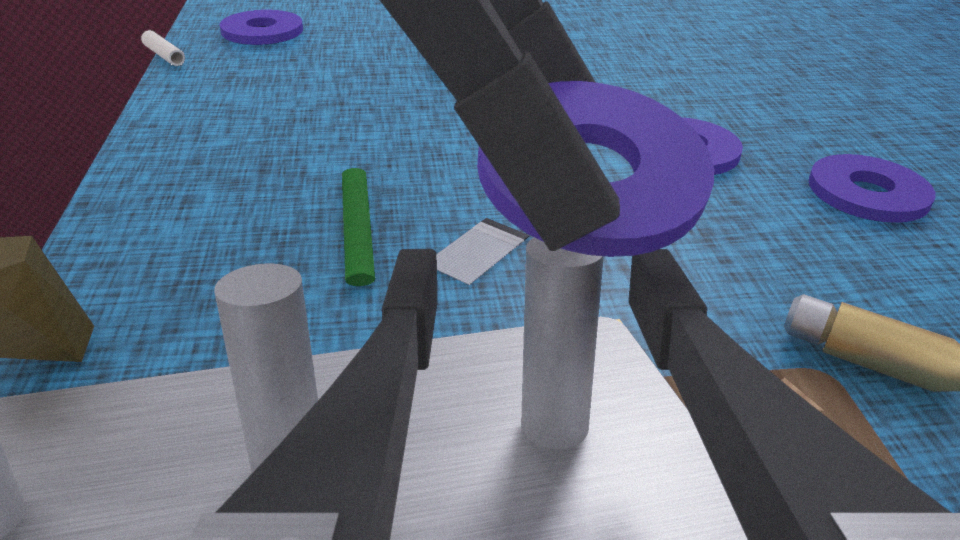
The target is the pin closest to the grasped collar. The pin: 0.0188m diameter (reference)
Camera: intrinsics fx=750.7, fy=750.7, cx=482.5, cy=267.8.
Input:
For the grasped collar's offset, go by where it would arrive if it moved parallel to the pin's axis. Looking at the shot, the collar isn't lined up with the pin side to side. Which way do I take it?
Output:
Left

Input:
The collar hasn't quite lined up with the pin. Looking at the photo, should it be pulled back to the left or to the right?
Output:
It should be pulled back to the left.

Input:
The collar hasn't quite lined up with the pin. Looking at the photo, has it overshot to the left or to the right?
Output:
It has overshot to the right.

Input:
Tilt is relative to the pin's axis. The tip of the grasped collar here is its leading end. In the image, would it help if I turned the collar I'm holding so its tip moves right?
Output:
Yes

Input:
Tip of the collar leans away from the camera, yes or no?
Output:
Yes

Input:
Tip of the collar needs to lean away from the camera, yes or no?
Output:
No

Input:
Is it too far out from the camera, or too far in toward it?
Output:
Too far in toward the camera, 2.2 mm.
